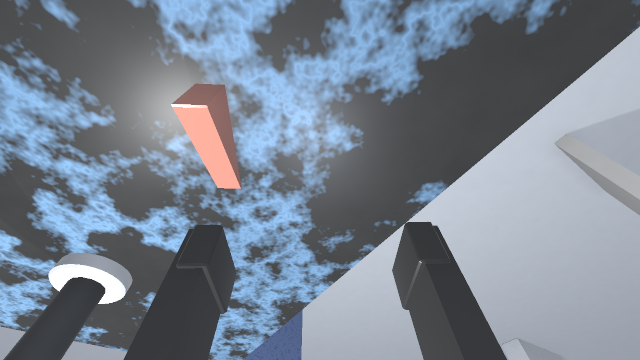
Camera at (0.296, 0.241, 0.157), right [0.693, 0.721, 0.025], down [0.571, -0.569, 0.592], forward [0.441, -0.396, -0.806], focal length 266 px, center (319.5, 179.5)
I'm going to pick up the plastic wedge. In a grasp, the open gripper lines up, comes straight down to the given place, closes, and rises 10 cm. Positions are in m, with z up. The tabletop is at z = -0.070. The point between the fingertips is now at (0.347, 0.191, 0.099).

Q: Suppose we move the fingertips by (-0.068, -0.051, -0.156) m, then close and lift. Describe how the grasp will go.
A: It's held firmly, and lifts cleanly.
